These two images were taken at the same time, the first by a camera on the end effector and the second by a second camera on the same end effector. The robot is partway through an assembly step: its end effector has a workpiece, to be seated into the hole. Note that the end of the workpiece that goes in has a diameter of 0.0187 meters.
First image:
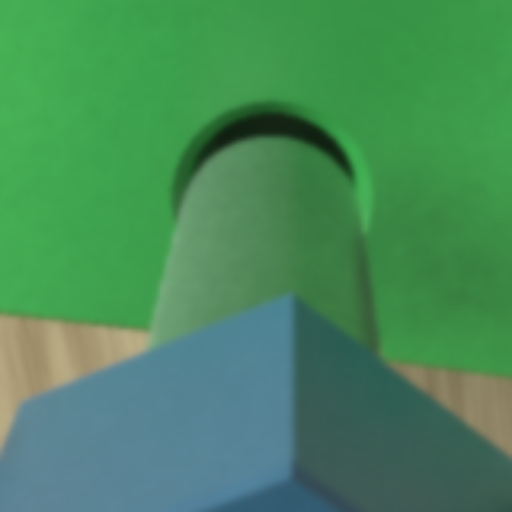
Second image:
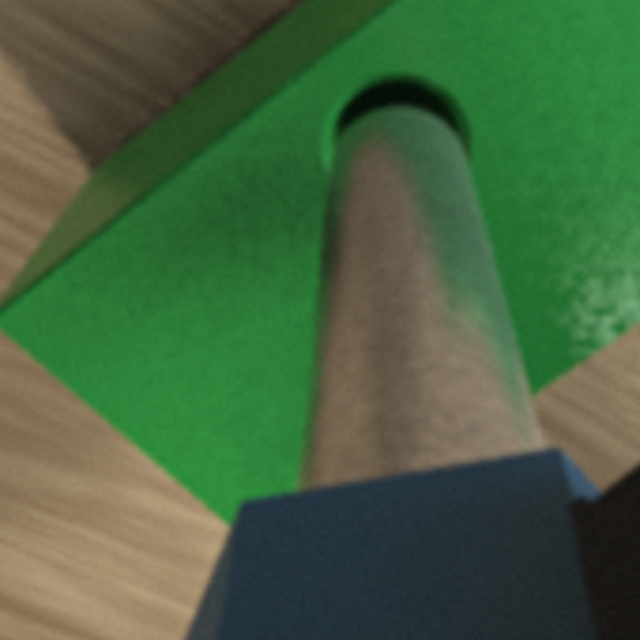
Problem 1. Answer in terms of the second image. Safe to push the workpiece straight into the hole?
Yes. It's lined up and straight, so guide it straight in.
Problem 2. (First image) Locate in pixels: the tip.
(270, 225)
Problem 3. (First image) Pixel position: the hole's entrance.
(272, 199)
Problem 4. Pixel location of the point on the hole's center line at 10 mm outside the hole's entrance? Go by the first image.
(270, 223)
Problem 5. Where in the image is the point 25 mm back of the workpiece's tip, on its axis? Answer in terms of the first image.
(266, 300)
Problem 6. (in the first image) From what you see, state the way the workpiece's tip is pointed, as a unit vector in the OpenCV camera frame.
[-0.02, -0.47, 0.88]
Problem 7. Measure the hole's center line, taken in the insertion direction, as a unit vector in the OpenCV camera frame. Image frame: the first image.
[-0.01, -0.47, 0.88]
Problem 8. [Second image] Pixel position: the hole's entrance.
(396, 144)
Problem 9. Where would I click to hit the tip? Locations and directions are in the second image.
(398, 172)
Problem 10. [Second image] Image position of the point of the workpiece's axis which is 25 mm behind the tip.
(405, 261)
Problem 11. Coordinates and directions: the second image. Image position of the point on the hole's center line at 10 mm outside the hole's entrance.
(399, 171)
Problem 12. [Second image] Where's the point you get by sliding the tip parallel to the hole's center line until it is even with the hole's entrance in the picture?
(396, 144)
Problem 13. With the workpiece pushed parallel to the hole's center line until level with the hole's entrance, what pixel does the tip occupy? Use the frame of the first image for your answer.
(272, 199)
